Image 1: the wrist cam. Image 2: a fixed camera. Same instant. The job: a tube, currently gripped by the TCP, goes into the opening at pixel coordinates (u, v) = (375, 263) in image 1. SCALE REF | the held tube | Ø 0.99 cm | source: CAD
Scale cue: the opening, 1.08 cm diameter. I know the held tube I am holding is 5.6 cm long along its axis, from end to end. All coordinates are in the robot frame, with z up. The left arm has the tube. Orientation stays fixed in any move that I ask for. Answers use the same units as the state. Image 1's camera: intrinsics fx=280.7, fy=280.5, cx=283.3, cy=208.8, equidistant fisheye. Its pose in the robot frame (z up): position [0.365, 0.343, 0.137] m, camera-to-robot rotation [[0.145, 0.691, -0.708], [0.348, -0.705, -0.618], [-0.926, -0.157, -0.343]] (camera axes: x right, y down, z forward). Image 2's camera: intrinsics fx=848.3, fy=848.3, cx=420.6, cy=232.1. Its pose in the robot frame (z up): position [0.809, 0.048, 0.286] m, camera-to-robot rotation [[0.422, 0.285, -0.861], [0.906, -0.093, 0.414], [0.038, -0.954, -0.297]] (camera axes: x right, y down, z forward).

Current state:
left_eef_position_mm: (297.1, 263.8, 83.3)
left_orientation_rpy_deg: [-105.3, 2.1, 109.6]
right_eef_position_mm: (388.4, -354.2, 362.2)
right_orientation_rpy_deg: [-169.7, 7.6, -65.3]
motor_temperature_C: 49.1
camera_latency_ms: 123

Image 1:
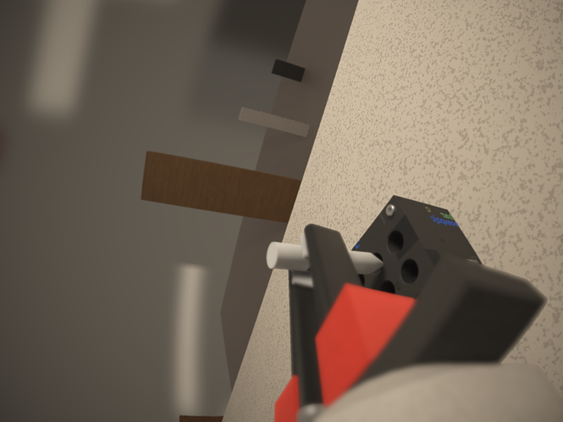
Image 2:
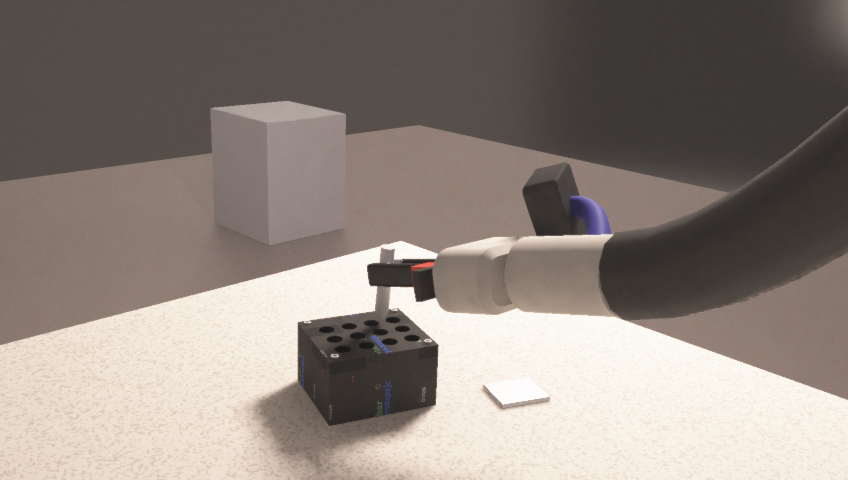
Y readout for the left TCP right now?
263.8 mm
